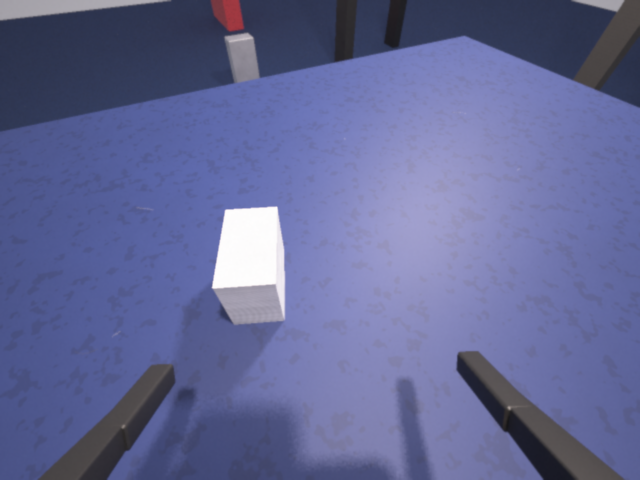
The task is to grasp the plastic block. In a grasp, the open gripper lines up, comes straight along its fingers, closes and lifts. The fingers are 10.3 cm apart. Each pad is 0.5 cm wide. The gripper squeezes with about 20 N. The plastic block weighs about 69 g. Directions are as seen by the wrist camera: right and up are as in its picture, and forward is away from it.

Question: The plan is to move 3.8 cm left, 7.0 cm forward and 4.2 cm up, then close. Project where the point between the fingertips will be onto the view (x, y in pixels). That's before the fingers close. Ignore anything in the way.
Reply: [255, 247]

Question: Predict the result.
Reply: It's held firmly, and lifts cleanly.
